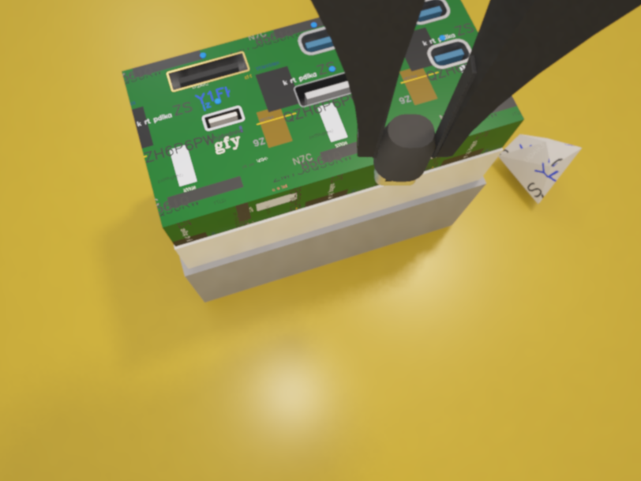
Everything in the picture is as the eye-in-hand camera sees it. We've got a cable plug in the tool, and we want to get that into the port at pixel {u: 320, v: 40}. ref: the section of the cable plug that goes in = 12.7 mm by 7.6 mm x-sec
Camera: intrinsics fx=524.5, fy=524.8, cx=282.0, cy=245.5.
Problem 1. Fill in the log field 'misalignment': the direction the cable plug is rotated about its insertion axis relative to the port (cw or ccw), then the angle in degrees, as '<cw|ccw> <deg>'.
cw 18

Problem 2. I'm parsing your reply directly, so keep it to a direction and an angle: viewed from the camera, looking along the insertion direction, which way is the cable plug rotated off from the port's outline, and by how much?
clockwise 18°

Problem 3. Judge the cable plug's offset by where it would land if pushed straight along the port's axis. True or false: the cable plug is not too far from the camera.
True

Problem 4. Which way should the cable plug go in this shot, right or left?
It should go left.

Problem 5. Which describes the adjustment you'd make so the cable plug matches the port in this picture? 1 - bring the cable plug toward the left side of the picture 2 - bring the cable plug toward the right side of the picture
1
